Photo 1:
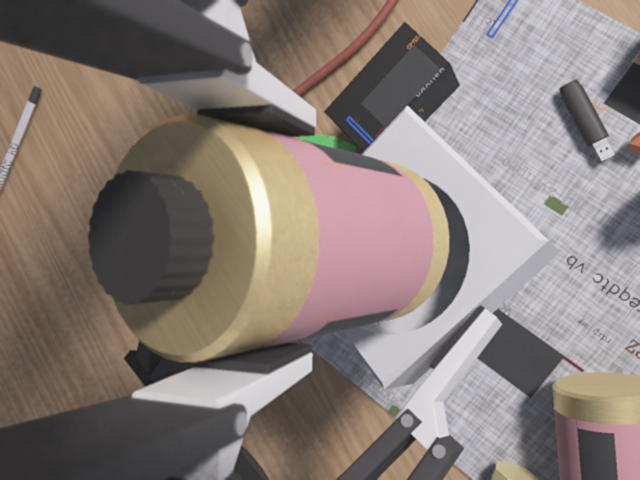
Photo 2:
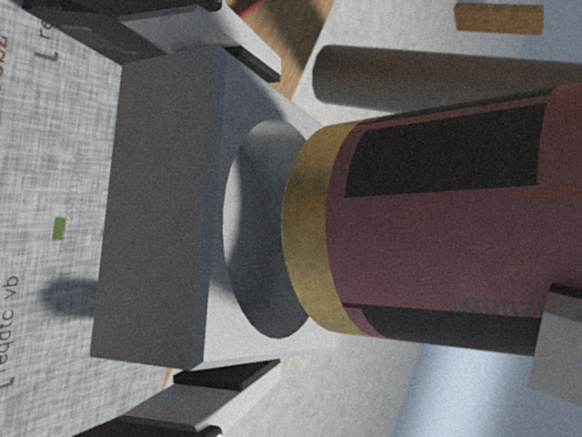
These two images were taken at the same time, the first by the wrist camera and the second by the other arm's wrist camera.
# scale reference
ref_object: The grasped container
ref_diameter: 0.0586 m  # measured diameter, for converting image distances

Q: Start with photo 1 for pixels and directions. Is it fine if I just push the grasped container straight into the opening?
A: Not yet. Tilt the grasped container's rear end 9° toward the top of the picture and 3° nearer to the camera, pivoting on its leading end. Move the grasped container 2.5 mm toward the bottom of the picture. Then push it straight in.
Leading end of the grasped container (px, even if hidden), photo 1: (376, 241)
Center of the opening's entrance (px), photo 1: (389, 252)
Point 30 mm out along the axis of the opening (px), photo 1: (356, 241)
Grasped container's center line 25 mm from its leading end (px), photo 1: (339, 240)
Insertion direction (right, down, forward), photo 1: [0.49, 0.15, 0.86]
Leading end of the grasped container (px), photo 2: (340, 228)
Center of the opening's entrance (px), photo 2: (285, 228)
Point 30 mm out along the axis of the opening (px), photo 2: (383, 226)
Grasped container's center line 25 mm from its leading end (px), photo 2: (423, 226)
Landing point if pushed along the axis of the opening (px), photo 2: (290, 229)
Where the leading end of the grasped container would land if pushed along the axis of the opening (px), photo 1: (393, 247)
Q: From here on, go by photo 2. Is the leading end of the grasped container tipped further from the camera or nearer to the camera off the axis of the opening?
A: Further
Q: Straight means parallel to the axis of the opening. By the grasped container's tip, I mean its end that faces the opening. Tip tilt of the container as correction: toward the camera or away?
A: As correction, the tip should be tilted 10° toward the camera.
